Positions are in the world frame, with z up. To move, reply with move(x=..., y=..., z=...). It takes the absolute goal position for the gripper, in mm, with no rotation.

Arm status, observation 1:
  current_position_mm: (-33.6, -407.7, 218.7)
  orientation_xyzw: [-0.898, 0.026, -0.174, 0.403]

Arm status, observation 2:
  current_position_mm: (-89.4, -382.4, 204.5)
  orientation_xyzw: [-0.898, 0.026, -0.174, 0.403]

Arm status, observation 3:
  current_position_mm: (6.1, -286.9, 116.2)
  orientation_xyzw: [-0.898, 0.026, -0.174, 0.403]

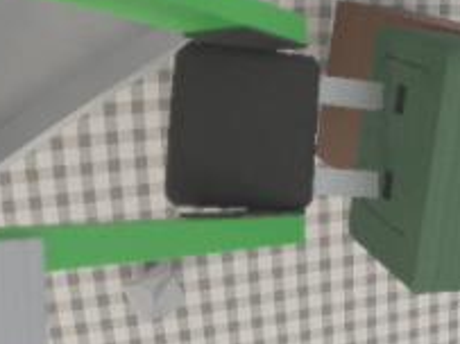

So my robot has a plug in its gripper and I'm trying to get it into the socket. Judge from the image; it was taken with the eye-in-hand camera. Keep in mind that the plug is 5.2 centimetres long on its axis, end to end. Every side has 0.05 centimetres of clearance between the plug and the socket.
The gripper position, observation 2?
(-89.4, -382.4, 204.5)
